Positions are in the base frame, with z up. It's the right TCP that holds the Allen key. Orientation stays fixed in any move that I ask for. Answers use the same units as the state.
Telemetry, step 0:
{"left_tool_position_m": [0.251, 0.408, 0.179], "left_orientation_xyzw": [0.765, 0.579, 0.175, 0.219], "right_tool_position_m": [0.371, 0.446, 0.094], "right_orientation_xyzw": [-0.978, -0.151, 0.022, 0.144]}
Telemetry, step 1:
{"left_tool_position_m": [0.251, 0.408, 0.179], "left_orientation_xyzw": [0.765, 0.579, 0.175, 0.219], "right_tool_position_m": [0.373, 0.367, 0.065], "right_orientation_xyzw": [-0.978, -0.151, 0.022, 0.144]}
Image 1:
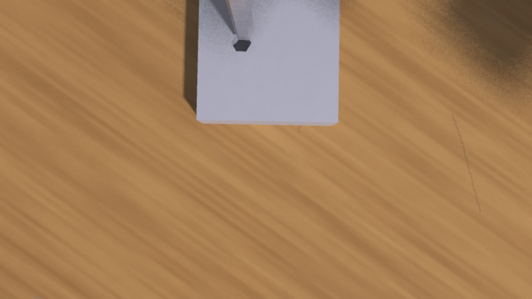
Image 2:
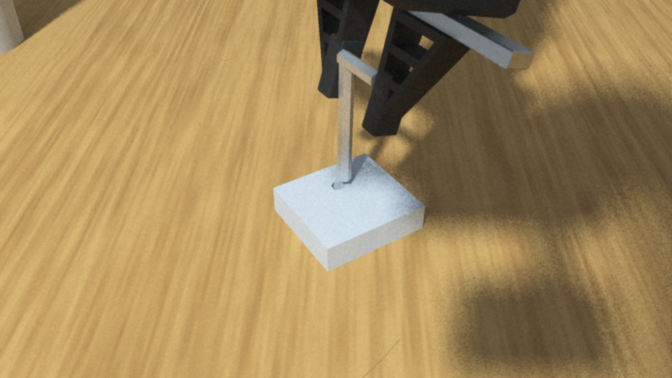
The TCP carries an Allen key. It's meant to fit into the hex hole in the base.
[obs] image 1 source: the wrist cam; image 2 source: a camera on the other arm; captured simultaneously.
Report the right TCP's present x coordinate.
0.373
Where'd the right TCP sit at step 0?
[0.371, 0.446, 0.094]
